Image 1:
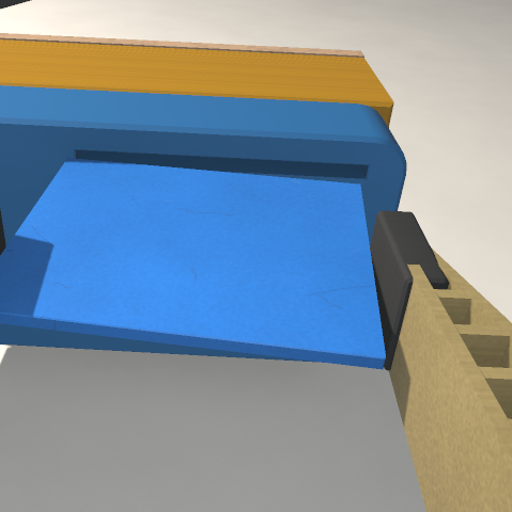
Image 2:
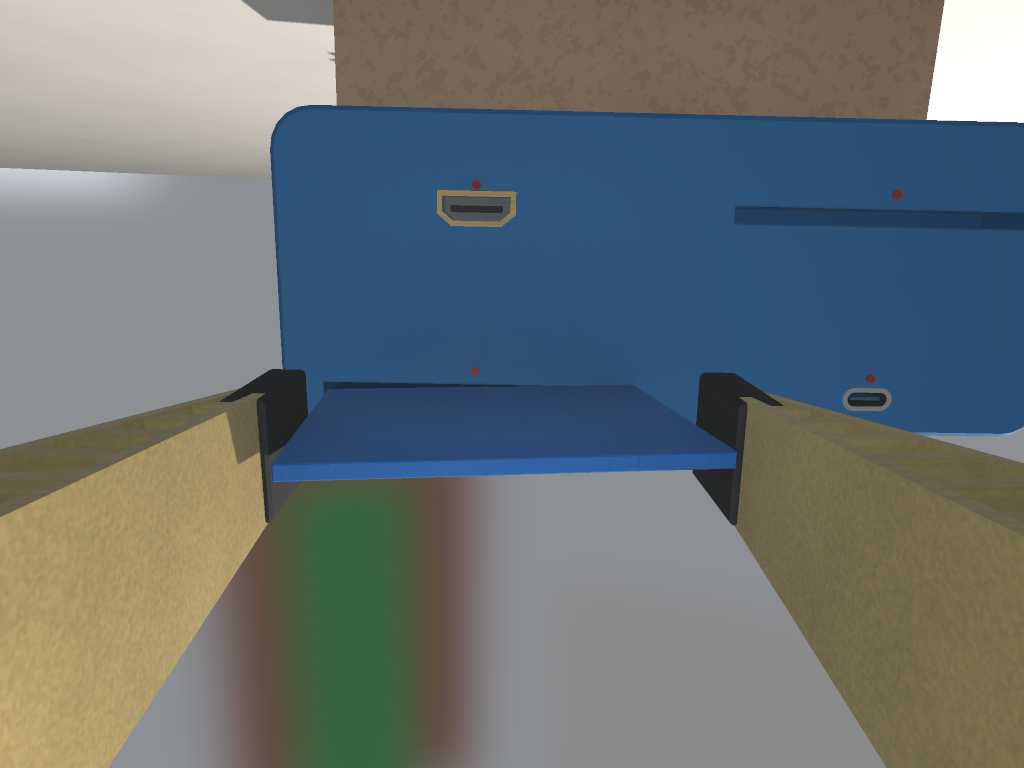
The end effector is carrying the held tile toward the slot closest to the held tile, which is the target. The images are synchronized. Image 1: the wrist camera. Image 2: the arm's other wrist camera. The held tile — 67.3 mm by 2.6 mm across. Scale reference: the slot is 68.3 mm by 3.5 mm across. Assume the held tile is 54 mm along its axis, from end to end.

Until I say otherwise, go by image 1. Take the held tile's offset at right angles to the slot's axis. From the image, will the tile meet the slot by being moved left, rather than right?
No
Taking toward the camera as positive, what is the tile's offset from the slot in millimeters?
-0.9 mm
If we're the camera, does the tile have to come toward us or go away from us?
toward us
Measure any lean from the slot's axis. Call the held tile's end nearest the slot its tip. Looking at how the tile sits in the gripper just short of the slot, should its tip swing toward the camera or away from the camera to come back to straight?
Its tip should swing 2.5° away from the camera.
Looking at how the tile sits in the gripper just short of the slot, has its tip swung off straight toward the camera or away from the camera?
Its tip has swung 2.5° toward the camera.
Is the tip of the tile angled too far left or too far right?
Too far right
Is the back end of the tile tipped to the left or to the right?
left
